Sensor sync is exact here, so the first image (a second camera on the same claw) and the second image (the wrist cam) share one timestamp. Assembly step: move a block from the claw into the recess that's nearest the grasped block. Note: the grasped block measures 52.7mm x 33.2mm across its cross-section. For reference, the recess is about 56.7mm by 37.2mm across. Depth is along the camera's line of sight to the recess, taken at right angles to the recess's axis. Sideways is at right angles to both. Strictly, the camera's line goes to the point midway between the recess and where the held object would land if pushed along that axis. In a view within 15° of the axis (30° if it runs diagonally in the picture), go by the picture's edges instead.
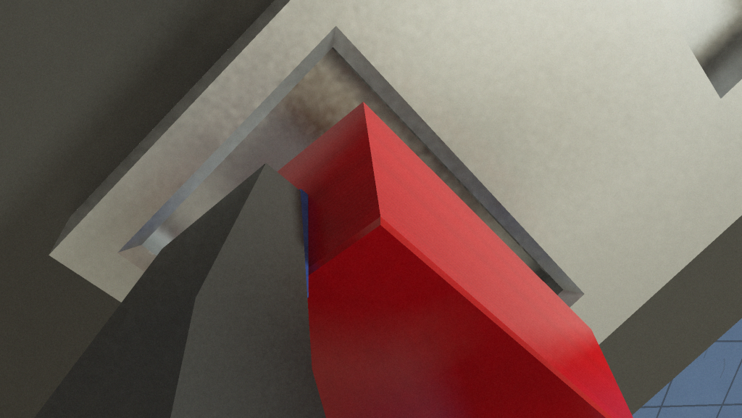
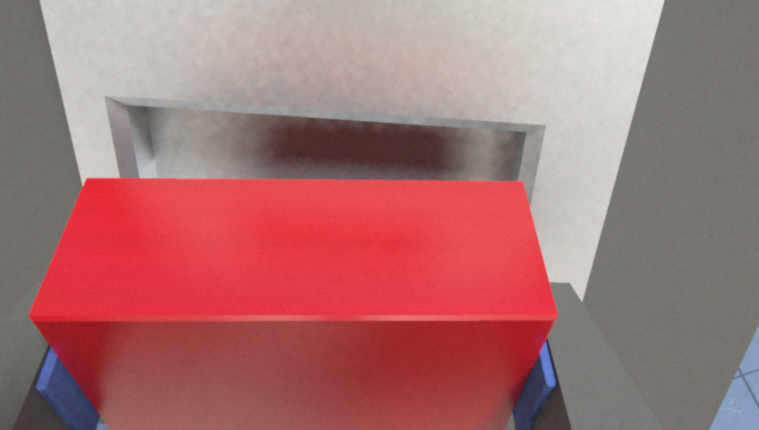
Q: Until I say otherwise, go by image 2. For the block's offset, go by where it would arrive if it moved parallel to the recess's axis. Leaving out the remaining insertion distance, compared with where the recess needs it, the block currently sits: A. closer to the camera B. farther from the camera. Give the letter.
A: A

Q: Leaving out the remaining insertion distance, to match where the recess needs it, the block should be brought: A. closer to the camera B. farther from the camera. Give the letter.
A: B

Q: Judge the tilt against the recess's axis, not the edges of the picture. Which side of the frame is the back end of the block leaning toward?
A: Right

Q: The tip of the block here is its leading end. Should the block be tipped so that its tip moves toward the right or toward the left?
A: Its tip should move toward the right.

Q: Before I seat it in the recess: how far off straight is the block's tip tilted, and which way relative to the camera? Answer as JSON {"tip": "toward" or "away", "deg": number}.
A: {"tip": "toward", "deg": 16}

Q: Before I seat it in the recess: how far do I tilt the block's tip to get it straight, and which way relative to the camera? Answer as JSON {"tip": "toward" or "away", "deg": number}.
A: {"tip": "away", "deg": 16}
